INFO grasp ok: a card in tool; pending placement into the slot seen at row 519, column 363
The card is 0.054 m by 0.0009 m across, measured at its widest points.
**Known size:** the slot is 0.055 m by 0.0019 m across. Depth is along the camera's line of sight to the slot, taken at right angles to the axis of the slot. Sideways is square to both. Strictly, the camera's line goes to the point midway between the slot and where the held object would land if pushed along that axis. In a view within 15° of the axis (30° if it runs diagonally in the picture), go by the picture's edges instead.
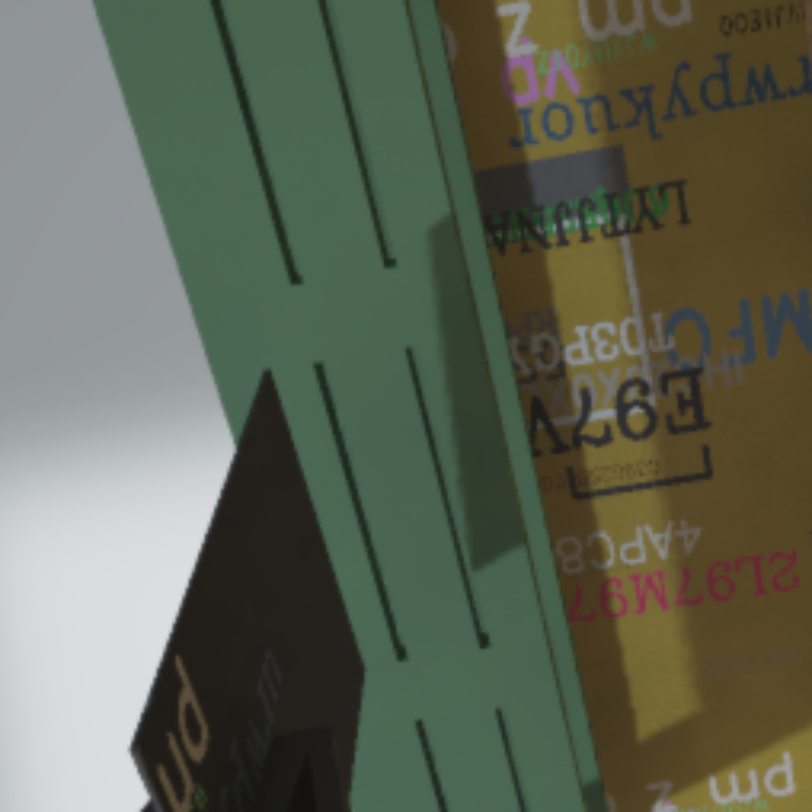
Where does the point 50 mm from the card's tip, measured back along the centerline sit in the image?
[275, 732]
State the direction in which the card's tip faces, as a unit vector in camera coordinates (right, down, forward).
[-0.07, -0.48, 0.88]
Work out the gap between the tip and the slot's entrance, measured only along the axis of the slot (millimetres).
11.7 mm
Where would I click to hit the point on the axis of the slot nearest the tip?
[352, 553]
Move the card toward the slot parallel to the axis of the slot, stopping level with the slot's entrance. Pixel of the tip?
[330, 495]
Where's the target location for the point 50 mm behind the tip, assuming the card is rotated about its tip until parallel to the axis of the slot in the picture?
[244, 719]
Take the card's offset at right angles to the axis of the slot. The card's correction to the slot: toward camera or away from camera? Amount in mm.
Away from camera, 2.3 mm.
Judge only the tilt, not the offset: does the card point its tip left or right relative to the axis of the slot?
Left
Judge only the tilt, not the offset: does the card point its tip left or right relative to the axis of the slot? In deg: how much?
Left, 5°
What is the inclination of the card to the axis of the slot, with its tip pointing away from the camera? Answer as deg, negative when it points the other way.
-1
